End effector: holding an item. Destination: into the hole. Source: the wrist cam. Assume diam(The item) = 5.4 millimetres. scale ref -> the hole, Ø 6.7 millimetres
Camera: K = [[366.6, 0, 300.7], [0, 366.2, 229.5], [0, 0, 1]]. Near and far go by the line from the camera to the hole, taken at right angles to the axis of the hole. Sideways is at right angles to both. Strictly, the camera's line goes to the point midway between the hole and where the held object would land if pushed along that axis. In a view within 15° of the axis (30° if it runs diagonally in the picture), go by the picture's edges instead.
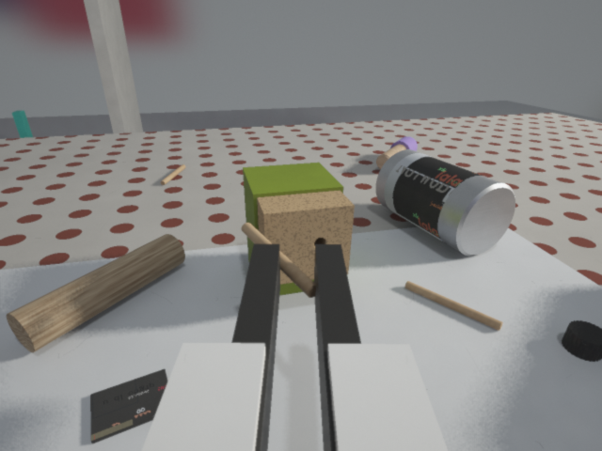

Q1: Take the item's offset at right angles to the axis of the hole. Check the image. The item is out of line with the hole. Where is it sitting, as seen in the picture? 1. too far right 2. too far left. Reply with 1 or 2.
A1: 2
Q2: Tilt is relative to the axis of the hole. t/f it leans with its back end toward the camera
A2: false
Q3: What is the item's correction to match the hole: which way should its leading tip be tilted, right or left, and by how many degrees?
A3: Right, 15.9 degrees
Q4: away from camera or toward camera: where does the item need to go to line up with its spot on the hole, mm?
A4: away from camera, 29 mm
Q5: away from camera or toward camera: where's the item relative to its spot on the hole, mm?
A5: toward camera, 29 mm
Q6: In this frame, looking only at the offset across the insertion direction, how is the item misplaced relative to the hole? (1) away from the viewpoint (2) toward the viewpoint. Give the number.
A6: 2
